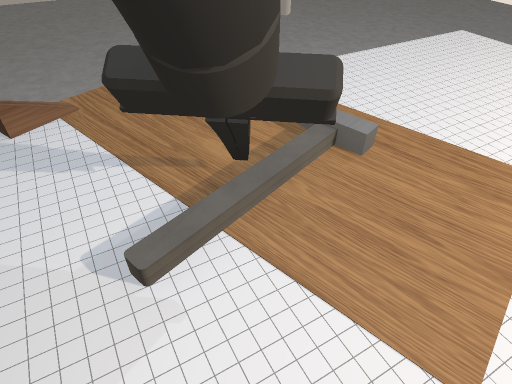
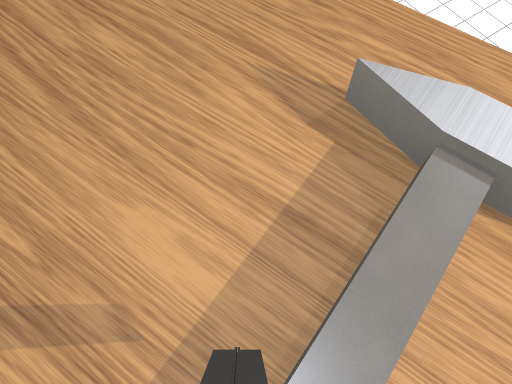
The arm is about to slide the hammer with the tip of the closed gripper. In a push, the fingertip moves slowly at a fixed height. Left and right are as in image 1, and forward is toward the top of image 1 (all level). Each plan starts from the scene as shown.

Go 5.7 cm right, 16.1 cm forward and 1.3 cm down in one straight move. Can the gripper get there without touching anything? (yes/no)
yes

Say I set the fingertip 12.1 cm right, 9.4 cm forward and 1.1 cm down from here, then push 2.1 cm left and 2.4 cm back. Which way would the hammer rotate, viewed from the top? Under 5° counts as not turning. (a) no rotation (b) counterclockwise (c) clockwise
a

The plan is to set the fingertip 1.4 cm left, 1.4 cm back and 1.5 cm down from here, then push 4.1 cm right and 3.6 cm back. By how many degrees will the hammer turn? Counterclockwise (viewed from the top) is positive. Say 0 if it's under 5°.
21

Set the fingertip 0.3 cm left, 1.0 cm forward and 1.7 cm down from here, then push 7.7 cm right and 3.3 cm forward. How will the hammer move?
It slides, and turns counterclockwise by about 30° (seen from above).

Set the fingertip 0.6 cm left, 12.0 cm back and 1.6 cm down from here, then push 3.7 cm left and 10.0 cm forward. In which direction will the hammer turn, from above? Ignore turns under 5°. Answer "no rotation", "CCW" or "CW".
CW

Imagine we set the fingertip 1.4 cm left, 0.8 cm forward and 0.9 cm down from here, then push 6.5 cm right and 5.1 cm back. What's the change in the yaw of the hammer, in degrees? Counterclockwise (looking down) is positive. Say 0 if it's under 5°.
29

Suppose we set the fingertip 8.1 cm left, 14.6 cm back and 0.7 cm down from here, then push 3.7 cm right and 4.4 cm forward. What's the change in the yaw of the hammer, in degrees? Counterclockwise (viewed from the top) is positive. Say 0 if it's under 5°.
0

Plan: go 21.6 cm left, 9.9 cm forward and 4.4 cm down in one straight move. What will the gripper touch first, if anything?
The table
